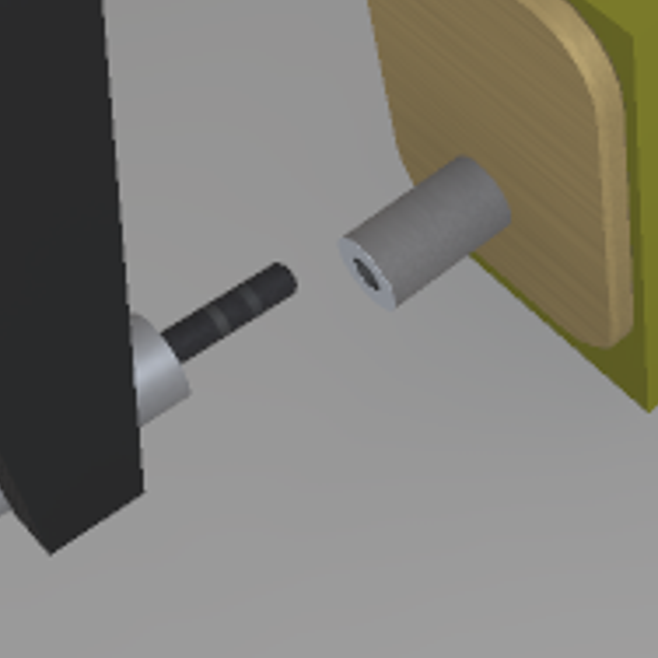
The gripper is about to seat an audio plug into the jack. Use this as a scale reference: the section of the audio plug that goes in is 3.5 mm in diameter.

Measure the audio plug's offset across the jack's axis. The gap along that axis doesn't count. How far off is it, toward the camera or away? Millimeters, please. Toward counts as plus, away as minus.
+5 mm

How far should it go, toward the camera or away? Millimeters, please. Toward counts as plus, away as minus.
-5 mm
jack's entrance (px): (366, 274)
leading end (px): (289, 275)
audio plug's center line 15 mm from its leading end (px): (150, 361)
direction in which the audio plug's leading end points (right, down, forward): [0.70, -0.50, 0.51]
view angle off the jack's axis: 74 degrees
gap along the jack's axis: 8 mm
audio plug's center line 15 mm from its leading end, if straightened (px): (154, 369)
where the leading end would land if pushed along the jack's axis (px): (354, 230)
